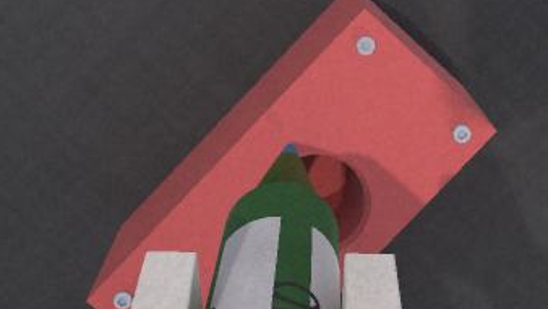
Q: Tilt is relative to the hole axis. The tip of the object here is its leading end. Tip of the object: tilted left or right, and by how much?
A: Right by 2°
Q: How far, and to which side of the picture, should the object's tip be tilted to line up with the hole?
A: 2° to the left
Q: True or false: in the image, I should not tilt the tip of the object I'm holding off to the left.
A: False
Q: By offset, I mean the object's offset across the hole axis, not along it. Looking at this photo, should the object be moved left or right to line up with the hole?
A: It should be moved right.
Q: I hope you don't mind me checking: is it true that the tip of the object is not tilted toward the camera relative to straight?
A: No
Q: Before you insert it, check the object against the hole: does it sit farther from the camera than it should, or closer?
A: Closer
